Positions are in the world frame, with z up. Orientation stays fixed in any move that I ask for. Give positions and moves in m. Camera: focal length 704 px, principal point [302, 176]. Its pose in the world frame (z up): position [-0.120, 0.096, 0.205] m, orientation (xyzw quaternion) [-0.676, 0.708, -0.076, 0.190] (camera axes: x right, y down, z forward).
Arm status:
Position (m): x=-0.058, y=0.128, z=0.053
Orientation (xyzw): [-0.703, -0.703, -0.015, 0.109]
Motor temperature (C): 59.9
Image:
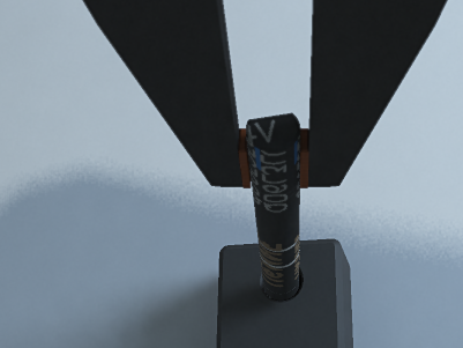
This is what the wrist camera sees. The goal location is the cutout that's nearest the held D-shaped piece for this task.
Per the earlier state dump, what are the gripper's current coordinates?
x=-0.058, y=0.128, z=0.053

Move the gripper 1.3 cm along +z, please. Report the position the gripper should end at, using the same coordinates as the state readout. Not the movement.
x=-0.058, y=0.128, z=0.066
